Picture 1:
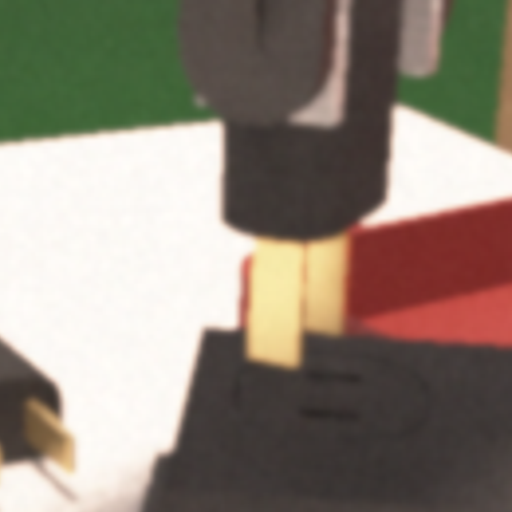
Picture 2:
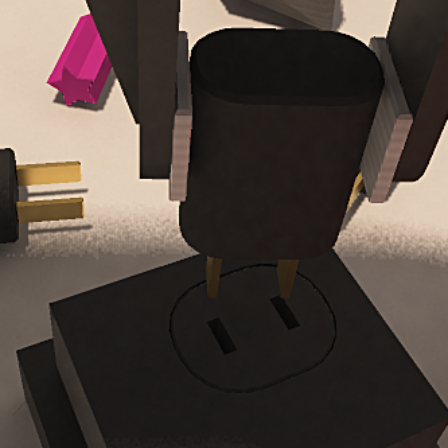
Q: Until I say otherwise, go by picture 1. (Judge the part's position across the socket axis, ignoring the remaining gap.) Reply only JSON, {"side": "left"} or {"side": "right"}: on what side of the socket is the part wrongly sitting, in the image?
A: {"side": "left"}
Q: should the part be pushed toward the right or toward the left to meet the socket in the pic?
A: toward the right
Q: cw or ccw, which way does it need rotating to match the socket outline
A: ccw
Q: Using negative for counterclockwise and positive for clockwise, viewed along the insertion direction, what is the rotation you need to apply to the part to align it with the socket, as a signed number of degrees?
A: -22°
